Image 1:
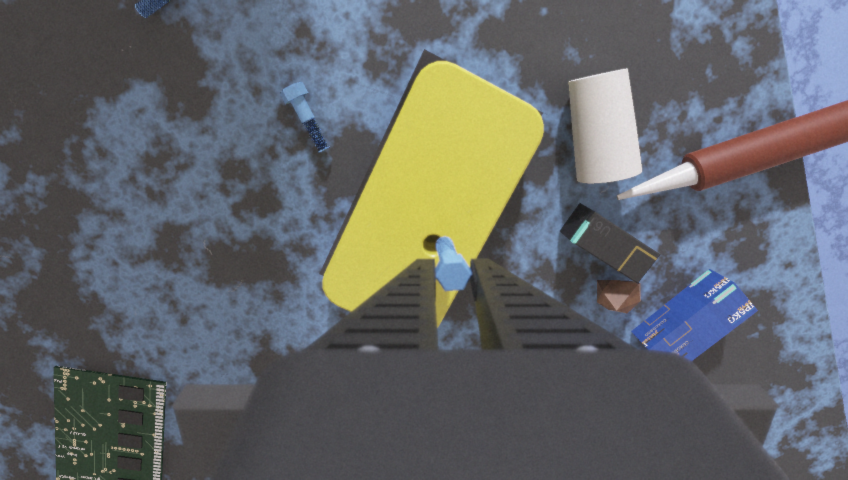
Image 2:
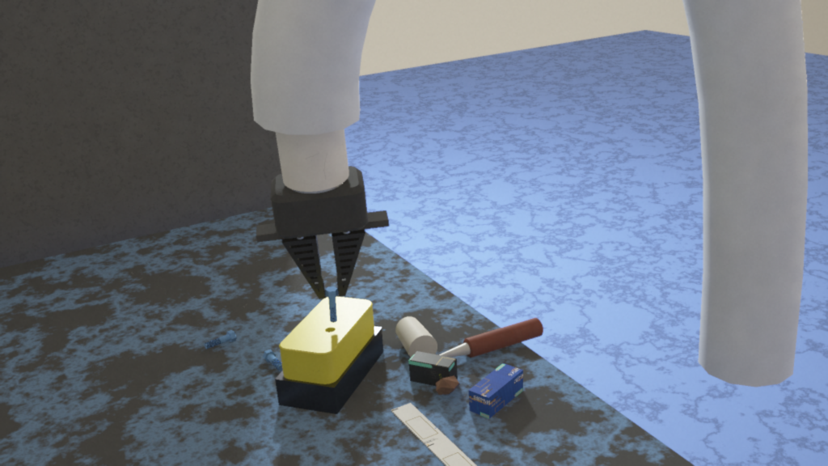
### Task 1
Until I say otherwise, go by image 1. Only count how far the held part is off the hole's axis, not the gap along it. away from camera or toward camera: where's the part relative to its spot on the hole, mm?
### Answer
toward camera, 1 mm
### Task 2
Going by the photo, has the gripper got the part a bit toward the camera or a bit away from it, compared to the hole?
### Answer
A bit toward the camera, 1 mm.
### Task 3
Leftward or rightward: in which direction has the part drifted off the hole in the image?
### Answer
Rightward
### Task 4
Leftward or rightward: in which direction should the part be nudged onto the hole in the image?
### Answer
Leftward
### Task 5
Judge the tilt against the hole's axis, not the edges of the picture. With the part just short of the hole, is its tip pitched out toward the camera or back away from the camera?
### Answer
Out toward the camera
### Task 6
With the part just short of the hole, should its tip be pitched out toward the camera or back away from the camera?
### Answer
Back away from the camera
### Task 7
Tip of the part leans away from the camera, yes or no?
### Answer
No
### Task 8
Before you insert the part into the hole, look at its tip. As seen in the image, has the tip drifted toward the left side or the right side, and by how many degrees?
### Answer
The left side, 2 degrees
